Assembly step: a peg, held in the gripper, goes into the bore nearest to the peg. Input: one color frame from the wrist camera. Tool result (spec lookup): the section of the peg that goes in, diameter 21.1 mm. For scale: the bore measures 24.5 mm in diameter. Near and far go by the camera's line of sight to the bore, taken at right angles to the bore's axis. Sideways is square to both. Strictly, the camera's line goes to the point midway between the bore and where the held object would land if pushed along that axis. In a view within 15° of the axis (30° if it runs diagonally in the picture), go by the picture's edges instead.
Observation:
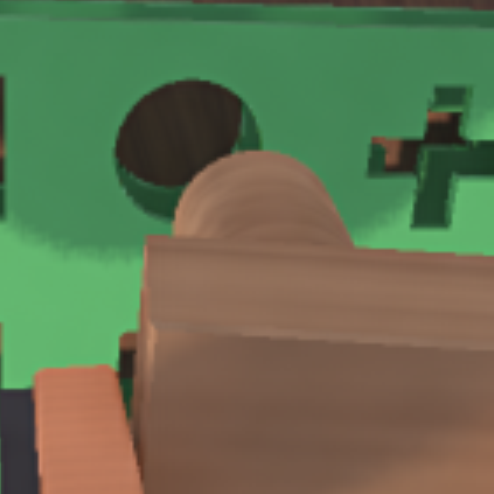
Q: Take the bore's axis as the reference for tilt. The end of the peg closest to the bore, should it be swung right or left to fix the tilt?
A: It should be swung left.

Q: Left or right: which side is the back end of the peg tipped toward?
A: Left

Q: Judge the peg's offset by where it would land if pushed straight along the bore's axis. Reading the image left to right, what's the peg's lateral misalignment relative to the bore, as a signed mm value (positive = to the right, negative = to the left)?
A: +3.9 mm
